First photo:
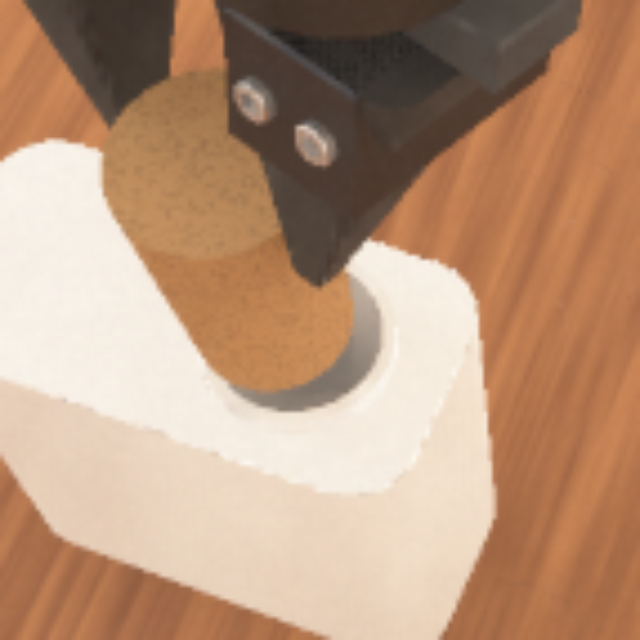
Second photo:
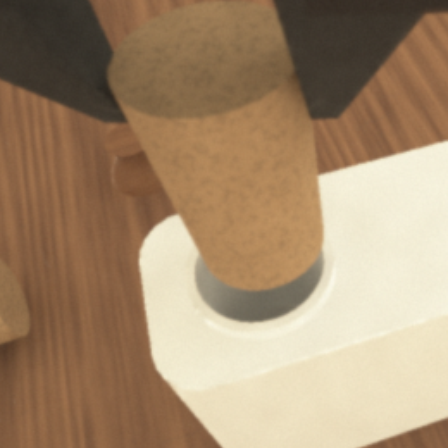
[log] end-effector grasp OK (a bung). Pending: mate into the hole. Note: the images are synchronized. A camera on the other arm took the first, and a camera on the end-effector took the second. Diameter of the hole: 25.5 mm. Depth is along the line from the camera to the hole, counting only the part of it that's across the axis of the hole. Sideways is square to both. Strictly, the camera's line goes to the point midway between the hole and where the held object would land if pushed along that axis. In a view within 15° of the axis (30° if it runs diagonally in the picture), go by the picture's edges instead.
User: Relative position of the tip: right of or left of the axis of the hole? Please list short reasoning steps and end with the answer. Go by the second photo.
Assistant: Tip at [263, 238], hole at [259, 263]
Gap along the axis ≈ 5.8 mm
Pushed straight in, it lands at [268, 255]
Its miss has a component of 11.2 px right
Scale that way ≈ 5.16 px/mm
Offset = 11.2 / 5.16 = 2.2 mm
Answer: Right
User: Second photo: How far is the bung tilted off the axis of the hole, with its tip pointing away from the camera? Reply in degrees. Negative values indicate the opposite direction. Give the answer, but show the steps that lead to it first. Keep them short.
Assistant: If it were straight, the bung would be seen about 35° from end-on
It's seen about 40° from end-on
Its upper end leans 40 - 35 = 5° away from the camera, so its tip points toward the camera
Answer: -5
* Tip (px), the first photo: [273, 317]
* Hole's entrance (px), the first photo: [296, 334]
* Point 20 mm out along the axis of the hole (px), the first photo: [275, 260]
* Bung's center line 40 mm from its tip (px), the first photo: [212, 167]
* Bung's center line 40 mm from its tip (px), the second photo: [208, 62]
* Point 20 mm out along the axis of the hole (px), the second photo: [238, 202]
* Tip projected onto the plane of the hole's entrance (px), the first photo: [279, 337]
